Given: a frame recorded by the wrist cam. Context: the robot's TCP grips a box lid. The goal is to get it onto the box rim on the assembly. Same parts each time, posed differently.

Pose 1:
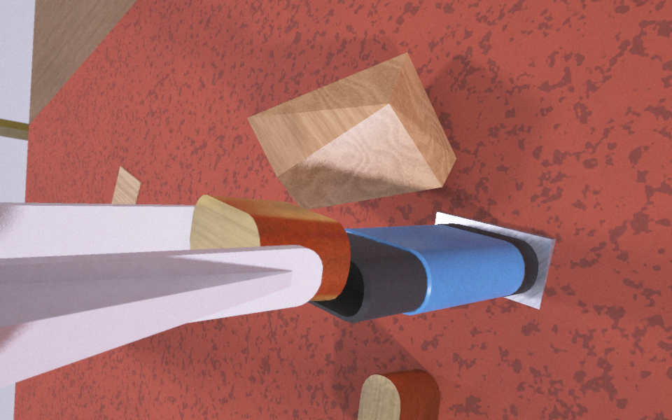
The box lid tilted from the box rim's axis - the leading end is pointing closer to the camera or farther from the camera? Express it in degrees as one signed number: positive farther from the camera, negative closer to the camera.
-7

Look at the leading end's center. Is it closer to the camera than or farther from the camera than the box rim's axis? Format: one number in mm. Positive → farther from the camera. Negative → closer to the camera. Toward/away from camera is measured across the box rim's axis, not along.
-2

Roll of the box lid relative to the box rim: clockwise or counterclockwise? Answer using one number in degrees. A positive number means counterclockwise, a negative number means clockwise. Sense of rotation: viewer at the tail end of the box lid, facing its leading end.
0

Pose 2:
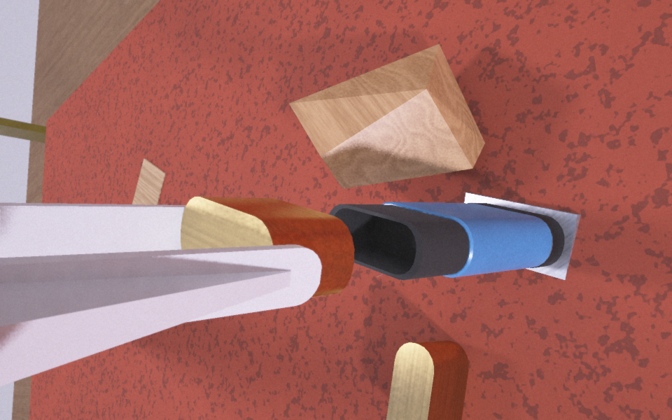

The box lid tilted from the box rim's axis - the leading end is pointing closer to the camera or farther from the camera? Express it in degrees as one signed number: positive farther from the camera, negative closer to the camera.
0

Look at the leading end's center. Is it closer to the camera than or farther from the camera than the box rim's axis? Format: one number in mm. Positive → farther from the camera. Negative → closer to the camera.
0

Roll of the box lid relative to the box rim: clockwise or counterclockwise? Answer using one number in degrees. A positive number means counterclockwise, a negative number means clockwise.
0

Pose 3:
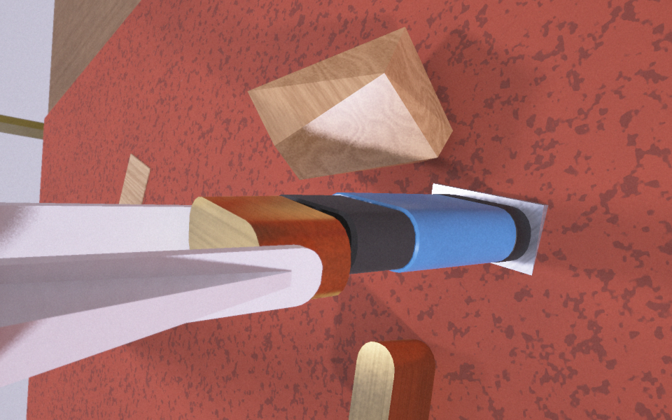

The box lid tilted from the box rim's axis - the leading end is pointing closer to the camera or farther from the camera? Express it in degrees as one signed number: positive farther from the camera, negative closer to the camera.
-5

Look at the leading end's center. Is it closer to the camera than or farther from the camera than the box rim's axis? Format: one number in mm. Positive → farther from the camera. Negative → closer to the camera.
-5

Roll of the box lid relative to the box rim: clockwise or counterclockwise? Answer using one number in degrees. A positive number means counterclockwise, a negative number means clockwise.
-2
